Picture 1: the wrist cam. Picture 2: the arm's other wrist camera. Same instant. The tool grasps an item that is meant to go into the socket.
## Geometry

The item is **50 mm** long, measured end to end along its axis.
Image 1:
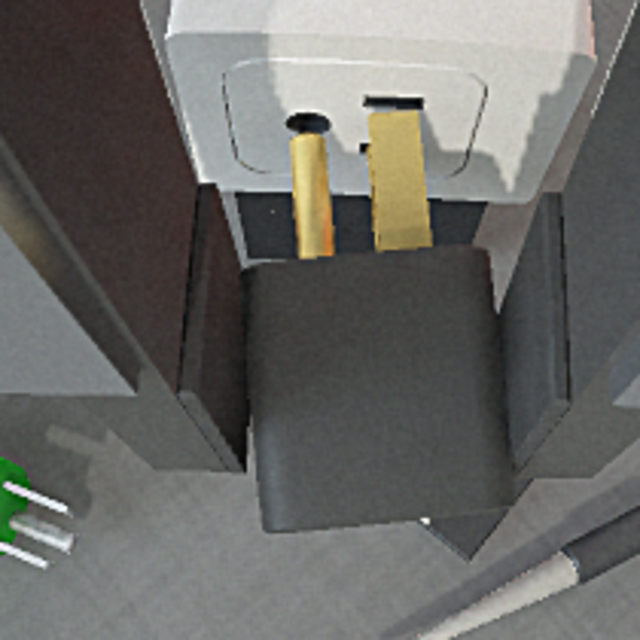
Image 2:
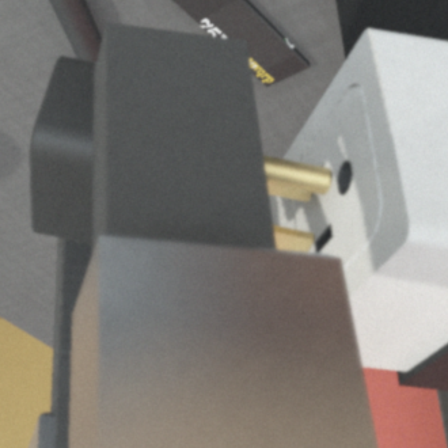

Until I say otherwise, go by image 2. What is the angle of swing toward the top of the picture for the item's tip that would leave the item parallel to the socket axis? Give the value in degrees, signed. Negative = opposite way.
3.6

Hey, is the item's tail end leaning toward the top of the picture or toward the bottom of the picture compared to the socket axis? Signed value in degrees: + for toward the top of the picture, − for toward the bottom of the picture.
3.6

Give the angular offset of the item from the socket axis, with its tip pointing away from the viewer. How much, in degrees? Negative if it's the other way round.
-11.3

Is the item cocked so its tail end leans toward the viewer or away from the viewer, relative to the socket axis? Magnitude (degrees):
Away, 11.3 degrees

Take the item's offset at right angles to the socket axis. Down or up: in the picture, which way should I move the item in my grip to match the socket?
up

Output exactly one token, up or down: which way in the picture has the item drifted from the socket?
down
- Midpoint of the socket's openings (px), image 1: (352, 125)
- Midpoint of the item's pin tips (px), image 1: (351, 133)
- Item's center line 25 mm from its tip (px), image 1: (368, 318)
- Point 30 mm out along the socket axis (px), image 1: (343, 337)
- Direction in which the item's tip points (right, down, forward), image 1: [-0.10, -0.99, 0.04]
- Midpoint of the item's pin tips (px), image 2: (320, 201)
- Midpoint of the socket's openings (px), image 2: (330, 195)
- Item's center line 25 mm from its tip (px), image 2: (181, 173)
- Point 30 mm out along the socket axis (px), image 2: (167, 172)
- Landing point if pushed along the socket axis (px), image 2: (332, 203)
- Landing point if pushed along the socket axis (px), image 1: (352, 119)

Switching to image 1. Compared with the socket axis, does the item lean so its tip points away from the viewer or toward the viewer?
Toward

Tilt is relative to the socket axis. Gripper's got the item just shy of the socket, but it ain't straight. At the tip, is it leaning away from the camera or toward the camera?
Toward

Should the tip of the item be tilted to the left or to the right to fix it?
The tip should be tilted to the right.

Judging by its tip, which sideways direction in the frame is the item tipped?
Left
